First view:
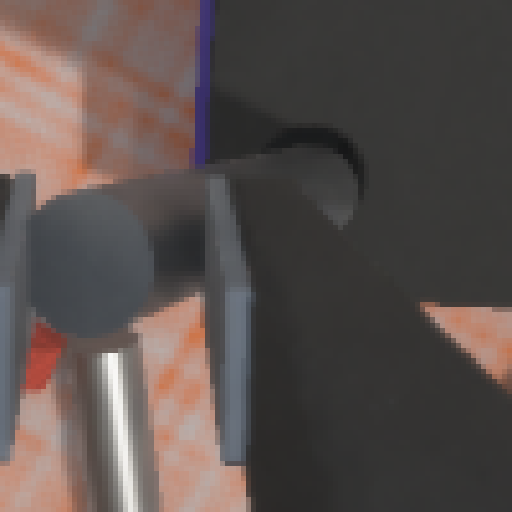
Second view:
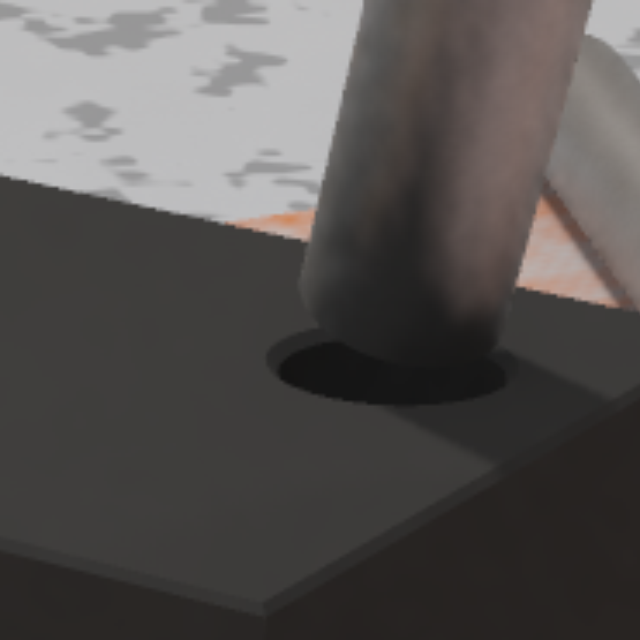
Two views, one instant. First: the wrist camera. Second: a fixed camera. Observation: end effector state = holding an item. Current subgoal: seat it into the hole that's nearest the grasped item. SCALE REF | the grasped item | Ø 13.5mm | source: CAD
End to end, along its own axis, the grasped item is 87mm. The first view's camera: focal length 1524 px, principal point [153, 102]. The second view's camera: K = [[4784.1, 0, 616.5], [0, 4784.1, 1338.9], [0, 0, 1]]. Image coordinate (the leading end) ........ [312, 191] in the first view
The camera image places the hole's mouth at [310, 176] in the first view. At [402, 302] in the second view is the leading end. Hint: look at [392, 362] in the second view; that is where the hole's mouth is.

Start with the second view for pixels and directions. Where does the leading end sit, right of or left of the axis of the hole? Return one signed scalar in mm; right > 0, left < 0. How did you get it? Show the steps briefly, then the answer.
Leading end at [402, 302], hole at [392, 362]
Gap along the axis ≈ 3.6 mm
Pushed straight in, it lands at [401, 357]
Its miss has a component of 8.4 px right
Scale that way ≈ 15.56 px/mm
Offset = 8.4 / 15.56 = 0.5 mm
=> 0.5
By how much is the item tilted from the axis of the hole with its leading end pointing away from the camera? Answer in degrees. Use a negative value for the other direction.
17
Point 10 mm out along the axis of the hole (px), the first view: [314, 194]
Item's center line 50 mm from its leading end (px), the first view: [207, 224]
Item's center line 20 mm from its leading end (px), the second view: [469, 34]
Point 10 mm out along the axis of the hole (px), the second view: [396, 210]
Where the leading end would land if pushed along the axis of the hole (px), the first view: [311, 185]
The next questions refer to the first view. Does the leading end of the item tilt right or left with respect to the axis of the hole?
Right
